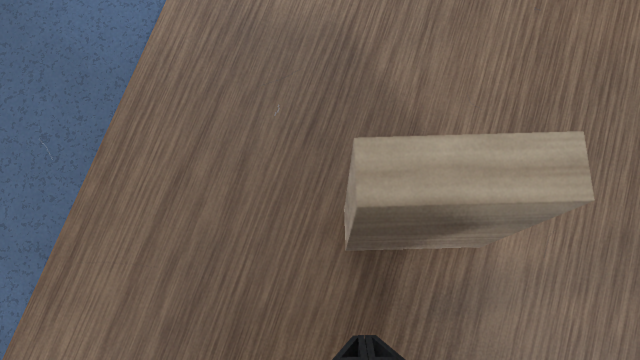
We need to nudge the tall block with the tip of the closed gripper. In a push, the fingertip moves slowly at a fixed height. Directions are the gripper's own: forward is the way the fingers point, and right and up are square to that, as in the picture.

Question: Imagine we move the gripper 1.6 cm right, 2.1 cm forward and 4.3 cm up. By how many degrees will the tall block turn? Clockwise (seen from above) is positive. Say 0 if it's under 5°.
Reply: 32
